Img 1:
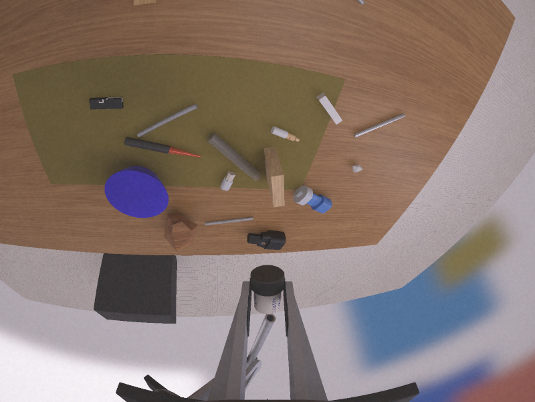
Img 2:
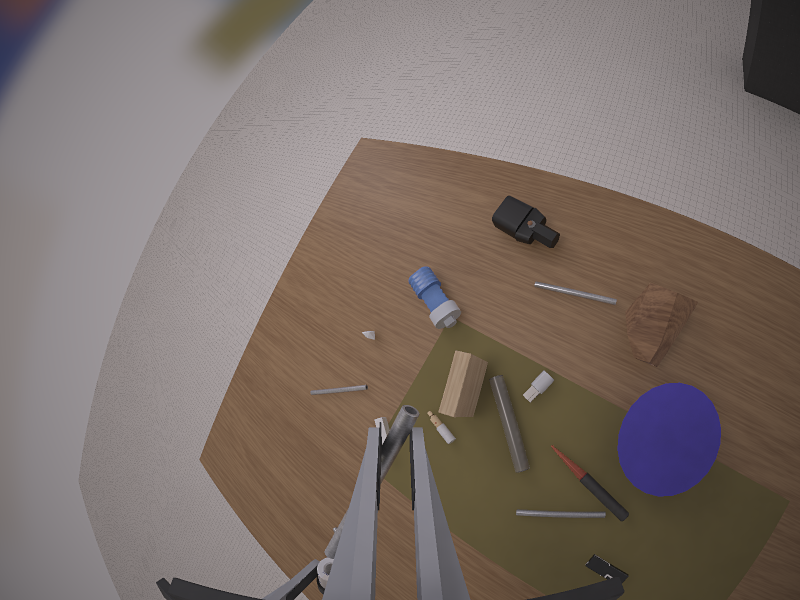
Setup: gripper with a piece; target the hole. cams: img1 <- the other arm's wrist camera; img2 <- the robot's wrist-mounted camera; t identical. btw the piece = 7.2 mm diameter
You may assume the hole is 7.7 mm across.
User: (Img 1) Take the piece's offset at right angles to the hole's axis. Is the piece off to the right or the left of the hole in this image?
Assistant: The right
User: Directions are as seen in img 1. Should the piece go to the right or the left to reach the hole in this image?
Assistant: The left
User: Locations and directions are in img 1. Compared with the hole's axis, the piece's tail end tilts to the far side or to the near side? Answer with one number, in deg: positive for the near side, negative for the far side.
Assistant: -15
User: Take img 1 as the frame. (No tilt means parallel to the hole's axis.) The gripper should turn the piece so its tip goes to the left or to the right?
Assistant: So the tip goes to the left.
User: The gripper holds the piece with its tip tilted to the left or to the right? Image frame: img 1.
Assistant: The tip is tilted to the right.
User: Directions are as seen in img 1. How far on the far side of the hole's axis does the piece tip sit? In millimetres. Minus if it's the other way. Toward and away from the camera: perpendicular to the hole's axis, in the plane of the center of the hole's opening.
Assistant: 3
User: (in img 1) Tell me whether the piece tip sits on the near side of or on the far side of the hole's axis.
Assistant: far side
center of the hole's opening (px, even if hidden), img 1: (267,305)
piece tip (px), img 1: (270,318)
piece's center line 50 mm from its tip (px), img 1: (256,347)
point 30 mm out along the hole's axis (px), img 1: (267,338)
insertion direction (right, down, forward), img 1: [0.00, -0.96, -0.28]
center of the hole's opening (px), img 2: (332,569)
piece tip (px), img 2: (331,553)
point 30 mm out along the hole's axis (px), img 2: (329,543)
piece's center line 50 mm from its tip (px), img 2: (365,494)
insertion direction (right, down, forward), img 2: [-0.09, 0.92, 0.37]
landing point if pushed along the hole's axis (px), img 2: (332,563)
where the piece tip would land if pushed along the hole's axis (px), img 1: (270,302)
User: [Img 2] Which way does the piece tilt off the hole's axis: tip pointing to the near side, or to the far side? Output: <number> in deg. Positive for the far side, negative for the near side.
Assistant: -4
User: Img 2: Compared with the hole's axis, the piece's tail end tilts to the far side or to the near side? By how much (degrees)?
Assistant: far side, 4°
